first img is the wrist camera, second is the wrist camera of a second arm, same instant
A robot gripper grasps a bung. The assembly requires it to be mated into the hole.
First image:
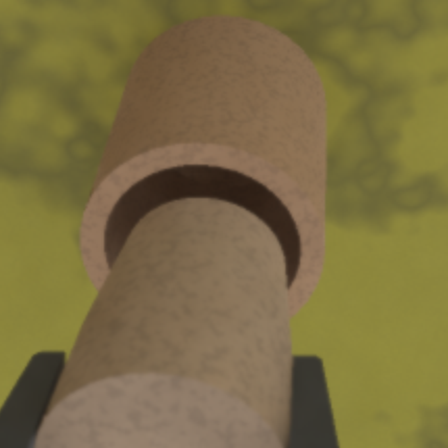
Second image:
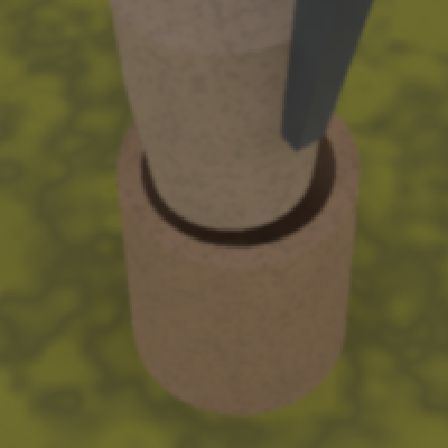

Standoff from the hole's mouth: 2.1 mm
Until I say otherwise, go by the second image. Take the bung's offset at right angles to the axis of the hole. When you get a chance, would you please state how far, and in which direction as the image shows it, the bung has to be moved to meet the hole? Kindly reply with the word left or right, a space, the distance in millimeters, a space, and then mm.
right 0.8 mm
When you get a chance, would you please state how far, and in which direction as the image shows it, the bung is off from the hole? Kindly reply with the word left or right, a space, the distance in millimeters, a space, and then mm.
left 0.8 mm
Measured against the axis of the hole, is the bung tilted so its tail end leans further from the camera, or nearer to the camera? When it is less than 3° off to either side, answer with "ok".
ok
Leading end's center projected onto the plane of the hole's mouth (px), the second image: [232, 173]
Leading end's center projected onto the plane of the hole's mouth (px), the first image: [206, 257]
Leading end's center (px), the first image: [204, 265]
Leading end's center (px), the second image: [232, 164]
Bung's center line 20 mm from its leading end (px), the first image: [185, 358]
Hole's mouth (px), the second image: [237, 166]
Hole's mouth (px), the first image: [202, 249]
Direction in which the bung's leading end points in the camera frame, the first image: [0.05, -0.49, 0.87]
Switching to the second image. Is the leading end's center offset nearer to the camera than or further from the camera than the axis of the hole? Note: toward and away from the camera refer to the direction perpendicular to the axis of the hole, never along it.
Nearer
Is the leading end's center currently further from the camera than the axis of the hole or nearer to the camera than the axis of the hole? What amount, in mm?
1.2 mm nearer
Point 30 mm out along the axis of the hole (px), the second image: [237, 27]
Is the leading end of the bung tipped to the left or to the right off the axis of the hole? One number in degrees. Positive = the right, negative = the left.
1
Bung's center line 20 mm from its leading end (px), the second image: [227, 71]
